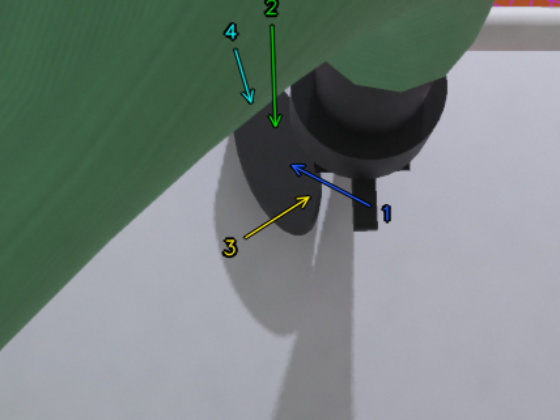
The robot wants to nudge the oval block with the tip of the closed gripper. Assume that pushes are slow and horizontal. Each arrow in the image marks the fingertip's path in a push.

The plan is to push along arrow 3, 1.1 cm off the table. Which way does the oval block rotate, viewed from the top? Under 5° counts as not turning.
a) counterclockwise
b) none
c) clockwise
a
